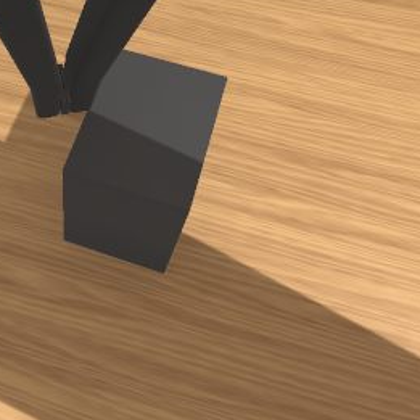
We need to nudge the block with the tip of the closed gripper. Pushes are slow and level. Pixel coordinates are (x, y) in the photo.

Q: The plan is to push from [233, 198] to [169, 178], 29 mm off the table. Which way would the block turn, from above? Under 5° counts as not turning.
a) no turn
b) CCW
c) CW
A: a

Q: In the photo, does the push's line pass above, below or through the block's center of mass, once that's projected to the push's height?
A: Through it

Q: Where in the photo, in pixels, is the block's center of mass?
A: [140, 164]

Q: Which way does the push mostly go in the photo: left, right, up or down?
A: left
